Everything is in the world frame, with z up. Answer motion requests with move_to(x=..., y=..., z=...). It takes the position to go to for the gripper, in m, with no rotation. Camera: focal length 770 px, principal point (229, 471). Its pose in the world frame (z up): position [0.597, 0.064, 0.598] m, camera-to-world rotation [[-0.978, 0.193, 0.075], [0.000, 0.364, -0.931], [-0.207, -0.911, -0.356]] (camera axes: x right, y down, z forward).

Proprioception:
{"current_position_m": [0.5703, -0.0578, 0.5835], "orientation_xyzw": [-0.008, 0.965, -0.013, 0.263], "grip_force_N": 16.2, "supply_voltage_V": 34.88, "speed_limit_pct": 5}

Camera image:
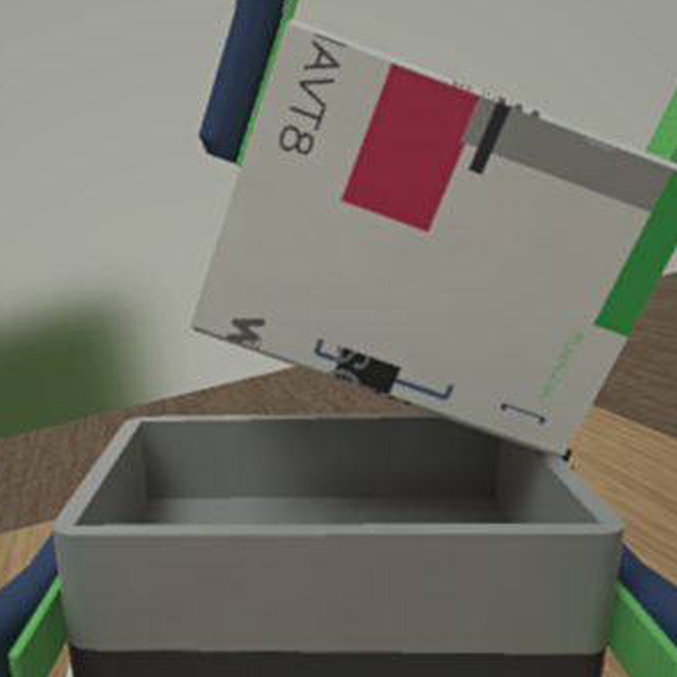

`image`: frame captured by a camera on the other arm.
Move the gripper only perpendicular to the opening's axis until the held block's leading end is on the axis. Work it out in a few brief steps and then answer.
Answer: Now at [0.5703, -0.0578, 0.5835]
Move by [0.0086, 0.0174, 0.0018]
x: 0.5703 + 0.0086 = 0.5789
y: -0.0578 + 0.0174 = -0.0404
z: 0.5835 + 0.0018 = 0.5853
Answer: move_to(x=0.5789, y=-0.0404, z=0.5853)
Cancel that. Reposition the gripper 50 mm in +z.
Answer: move_to(x=0.5703, y=-0.0578, z=0.6335)
